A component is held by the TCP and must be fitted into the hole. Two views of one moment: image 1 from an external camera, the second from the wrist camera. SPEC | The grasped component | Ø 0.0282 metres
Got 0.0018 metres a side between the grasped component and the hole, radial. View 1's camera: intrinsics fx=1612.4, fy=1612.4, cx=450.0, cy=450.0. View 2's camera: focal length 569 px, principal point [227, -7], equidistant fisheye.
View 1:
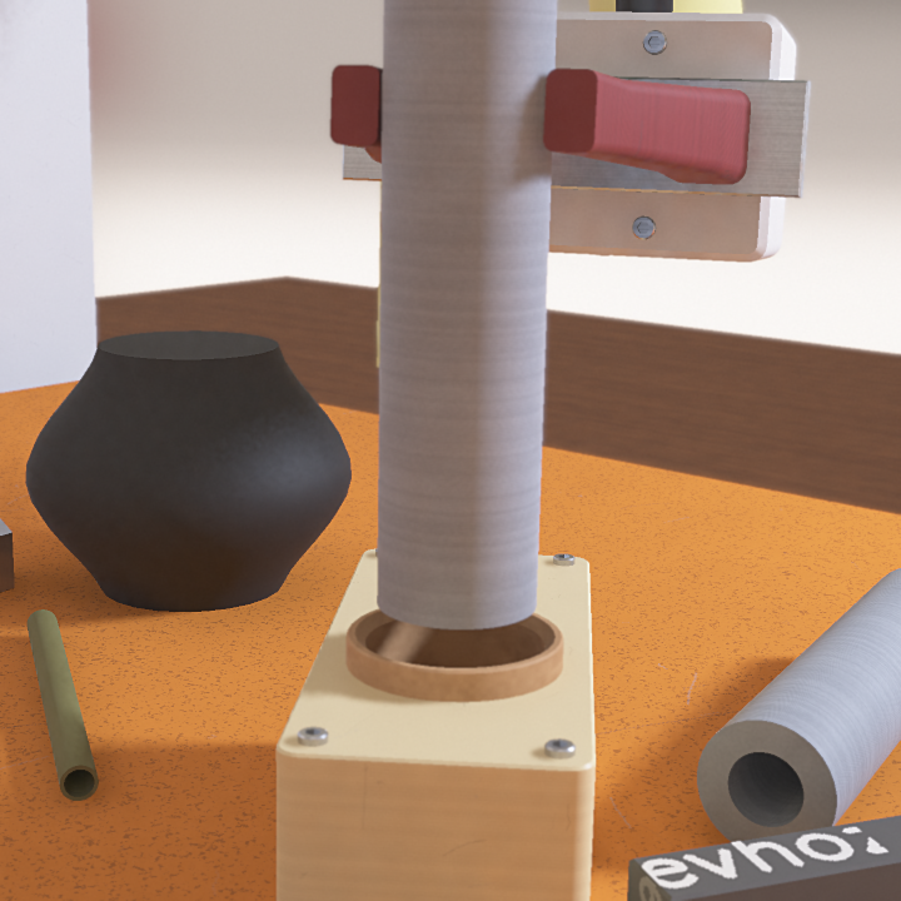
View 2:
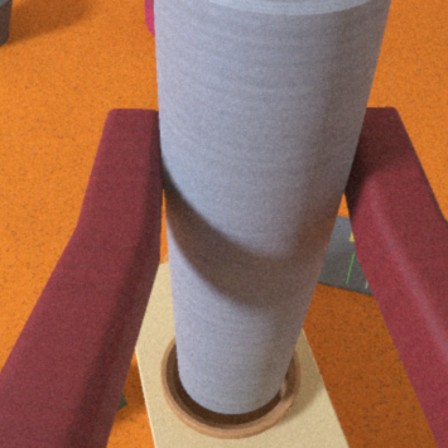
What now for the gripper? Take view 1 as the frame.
It's lined up and straight, so slide it straight in.
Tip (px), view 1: [456, 602]
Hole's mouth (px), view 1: [455, 632]
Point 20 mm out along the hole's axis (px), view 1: [457, 523]
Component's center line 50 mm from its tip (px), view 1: [462, 322]
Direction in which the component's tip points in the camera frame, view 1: [-0.02, 0.97, 0.22]
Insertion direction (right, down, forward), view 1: [-0.02, 0.97, 0.22]
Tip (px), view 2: [232, 366]
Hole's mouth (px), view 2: [231, 370]
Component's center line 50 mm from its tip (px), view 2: [242, 277]
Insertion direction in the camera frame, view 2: [-0.04, 0.85, 0.52]
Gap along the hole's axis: 5.3 mm
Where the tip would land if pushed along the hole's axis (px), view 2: [231, 372]
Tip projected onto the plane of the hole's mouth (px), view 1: [456, 631]
